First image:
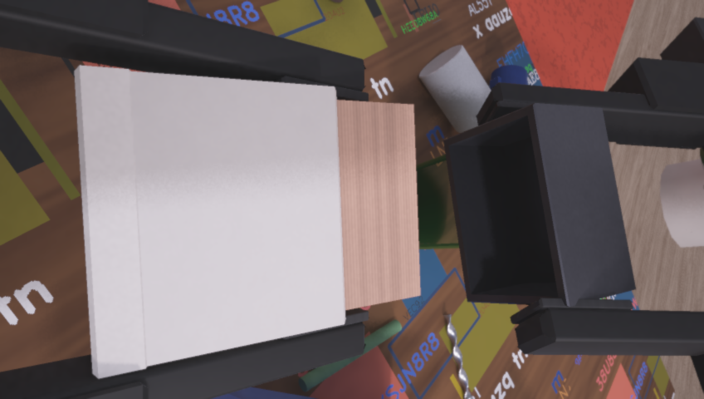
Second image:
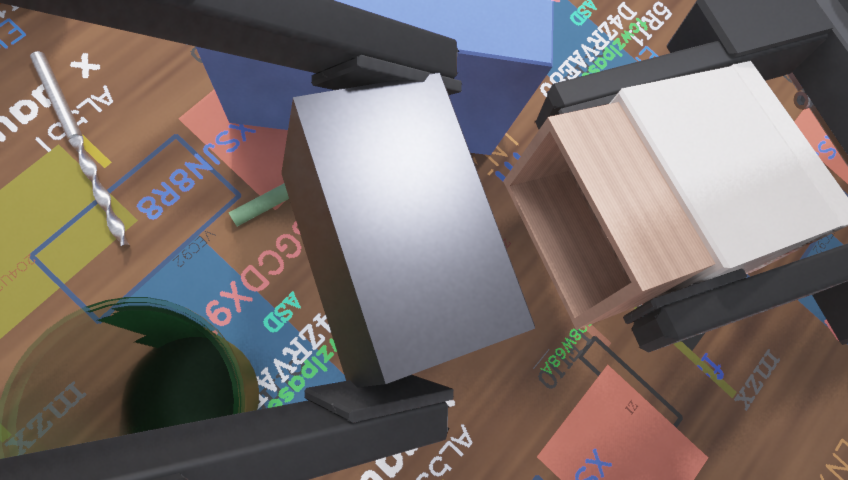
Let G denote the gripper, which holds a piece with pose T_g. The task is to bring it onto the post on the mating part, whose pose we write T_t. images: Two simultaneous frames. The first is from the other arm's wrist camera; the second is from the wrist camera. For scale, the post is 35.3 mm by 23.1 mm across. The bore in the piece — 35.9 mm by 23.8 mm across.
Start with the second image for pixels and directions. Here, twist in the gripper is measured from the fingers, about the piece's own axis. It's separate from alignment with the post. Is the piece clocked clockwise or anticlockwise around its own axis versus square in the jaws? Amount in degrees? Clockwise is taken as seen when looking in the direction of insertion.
17° anticlockwise
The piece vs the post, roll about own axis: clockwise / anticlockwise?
Clockwise
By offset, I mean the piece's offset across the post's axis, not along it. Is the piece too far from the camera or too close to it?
Too close to the camera, by 6.4 mm.
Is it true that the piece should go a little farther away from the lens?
Yes
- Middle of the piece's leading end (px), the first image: (496, 212)
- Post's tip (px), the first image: (382, 199)
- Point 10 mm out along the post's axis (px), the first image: (420, 197)
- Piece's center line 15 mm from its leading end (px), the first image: (542, 207)
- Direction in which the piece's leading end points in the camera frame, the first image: [-0.87, 0.05, -0.50]
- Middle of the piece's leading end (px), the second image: (454, 223)
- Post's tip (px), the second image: (562, 228)
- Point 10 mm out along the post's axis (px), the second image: (518, 241)
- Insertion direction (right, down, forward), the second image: [0.90, -0.25, 0.36]
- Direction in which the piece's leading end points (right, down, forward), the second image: [0.90, -0.25, 0.36]
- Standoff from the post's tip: 24.4 mm
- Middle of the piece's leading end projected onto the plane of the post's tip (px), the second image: (573, 190)
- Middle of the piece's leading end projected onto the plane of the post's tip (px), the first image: (406, 220)
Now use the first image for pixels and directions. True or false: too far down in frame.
True
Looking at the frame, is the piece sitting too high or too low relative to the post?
Too low
